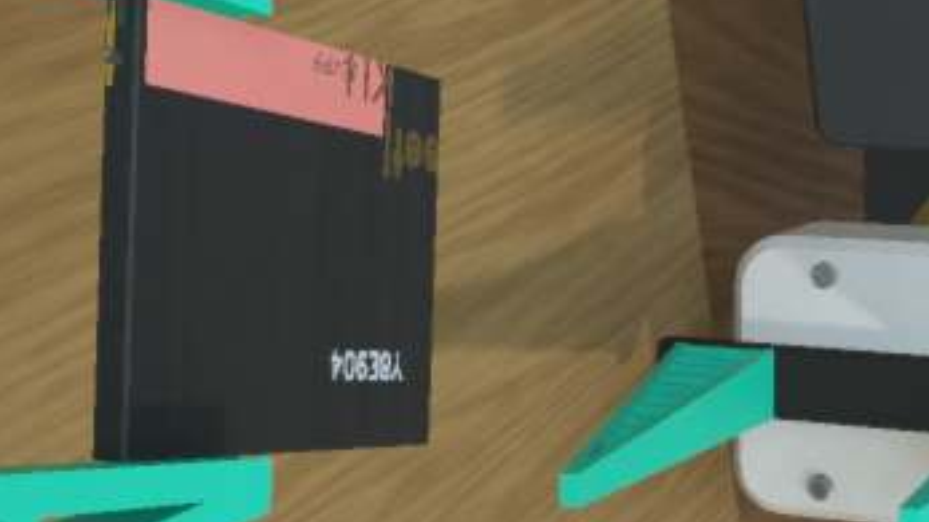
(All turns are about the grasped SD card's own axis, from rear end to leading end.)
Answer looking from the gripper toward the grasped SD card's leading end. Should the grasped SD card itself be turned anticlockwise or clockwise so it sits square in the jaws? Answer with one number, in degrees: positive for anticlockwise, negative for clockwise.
2.2
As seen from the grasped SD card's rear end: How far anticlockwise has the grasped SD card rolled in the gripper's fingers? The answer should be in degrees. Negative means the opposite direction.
-2.2
